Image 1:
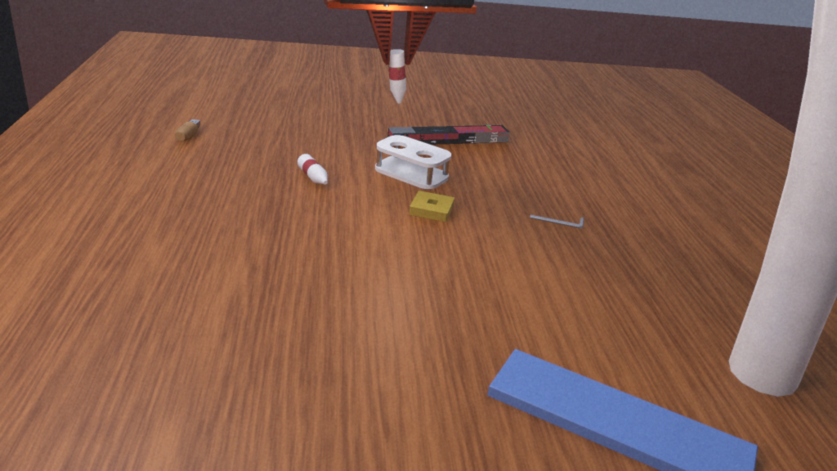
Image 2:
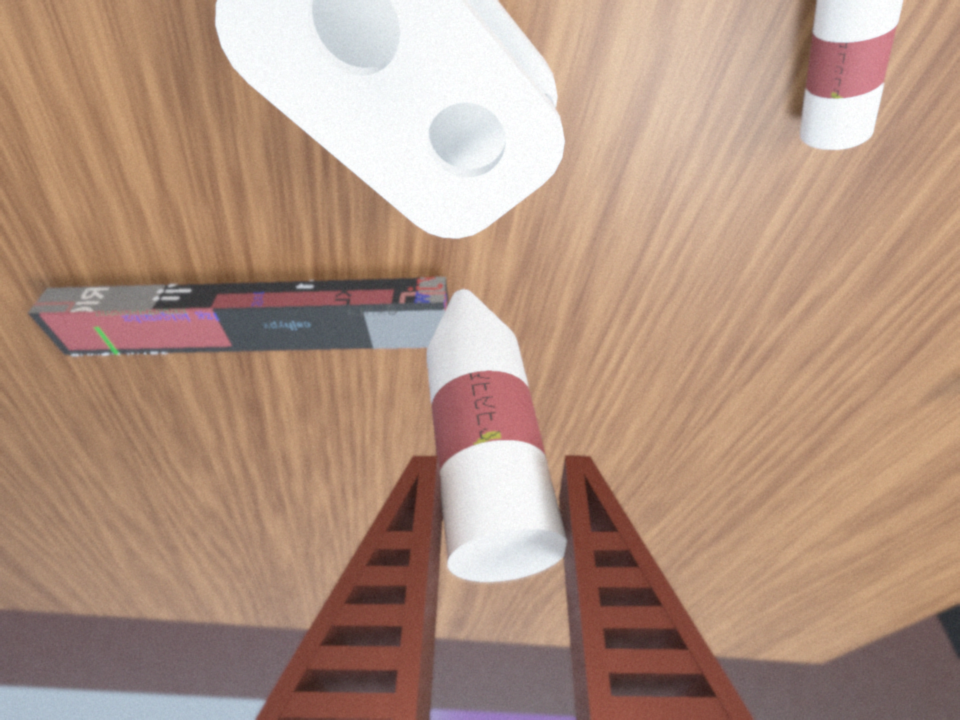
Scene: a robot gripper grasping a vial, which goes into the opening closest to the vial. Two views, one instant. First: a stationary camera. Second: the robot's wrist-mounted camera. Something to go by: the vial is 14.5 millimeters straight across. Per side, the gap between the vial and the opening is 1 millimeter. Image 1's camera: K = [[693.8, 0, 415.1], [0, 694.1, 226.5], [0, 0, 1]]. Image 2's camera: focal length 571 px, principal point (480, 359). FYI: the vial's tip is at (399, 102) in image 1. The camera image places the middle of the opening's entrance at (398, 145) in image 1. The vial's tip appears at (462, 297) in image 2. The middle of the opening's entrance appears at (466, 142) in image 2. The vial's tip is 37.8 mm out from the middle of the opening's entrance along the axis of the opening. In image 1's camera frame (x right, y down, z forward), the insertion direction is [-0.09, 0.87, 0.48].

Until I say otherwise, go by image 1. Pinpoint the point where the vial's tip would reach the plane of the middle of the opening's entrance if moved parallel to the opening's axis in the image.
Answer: (396, 141)
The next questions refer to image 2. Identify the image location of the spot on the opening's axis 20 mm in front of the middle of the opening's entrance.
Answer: (462, 195)
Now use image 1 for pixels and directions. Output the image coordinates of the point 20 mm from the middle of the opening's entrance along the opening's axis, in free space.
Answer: (400, 124)
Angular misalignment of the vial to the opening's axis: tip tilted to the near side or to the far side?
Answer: far side
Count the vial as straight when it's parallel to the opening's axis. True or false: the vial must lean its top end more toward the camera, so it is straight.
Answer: False
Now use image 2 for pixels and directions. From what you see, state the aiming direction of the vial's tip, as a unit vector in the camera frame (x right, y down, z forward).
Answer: [-0.14, -0.74, 0.66]
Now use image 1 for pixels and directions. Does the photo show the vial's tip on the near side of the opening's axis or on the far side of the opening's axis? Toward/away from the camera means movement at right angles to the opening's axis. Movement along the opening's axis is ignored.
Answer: far side
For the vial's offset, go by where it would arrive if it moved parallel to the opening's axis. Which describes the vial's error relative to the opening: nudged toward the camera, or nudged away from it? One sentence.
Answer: It's nudged away from the camera.
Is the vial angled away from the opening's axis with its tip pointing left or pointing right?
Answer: right
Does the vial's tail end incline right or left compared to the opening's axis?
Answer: left
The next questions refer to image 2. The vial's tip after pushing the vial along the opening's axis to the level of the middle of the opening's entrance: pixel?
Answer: (469, 180)
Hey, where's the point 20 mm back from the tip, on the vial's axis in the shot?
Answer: (478, 385)
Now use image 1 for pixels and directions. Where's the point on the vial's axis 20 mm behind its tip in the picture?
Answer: (397, 81)
